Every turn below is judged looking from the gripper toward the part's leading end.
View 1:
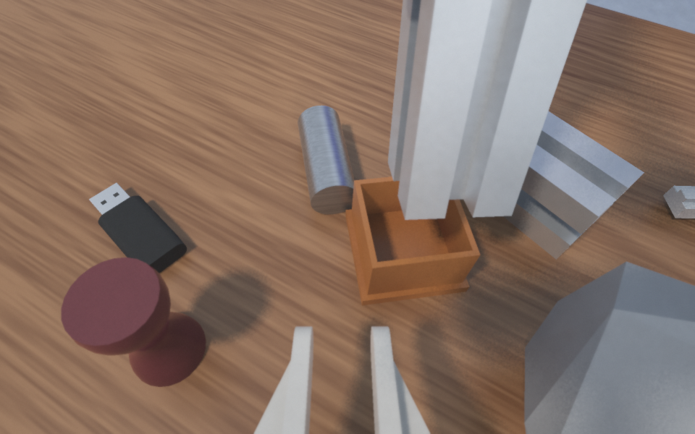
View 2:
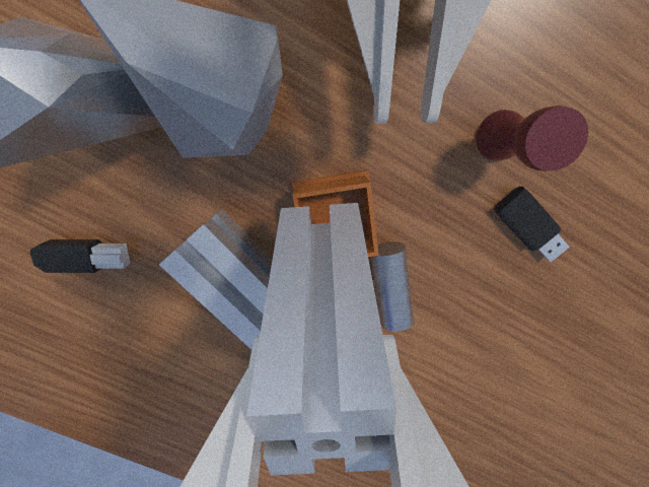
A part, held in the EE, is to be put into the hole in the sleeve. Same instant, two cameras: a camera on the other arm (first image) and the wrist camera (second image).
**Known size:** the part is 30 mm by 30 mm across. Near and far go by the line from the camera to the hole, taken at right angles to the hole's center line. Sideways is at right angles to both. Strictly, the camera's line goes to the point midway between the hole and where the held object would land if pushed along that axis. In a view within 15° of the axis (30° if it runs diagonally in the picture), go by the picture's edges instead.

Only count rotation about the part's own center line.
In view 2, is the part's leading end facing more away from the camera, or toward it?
Away
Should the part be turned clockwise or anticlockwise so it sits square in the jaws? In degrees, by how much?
Clockwise, 4 degrees
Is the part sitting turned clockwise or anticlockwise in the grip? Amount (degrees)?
Anticlockwise, 4 degrees
